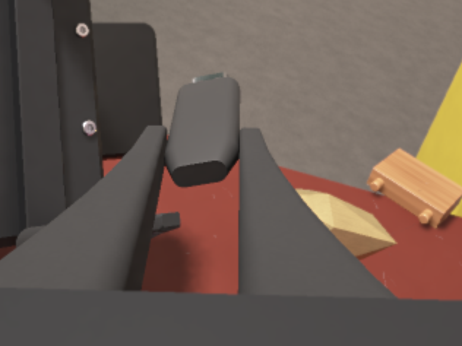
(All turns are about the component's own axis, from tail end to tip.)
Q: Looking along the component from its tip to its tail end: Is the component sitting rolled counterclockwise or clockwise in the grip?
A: Clockwise
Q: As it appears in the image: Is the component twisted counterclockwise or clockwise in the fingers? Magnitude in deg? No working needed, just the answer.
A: 12° counterclockwise
